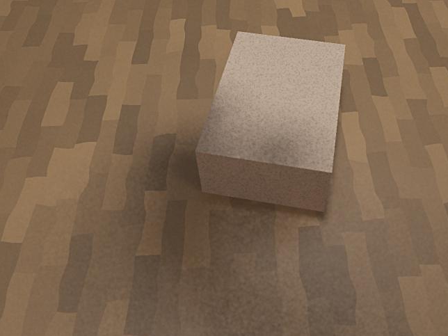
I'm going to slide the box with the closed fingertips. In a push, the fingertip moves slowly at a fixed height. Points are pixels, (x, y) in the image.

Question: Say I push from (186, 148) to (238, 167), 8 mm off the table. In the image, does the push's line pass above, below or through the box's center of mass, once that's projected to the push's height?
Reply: Below it

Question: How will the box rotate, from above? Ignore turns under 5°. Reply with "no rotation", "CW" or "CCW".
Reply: CCW
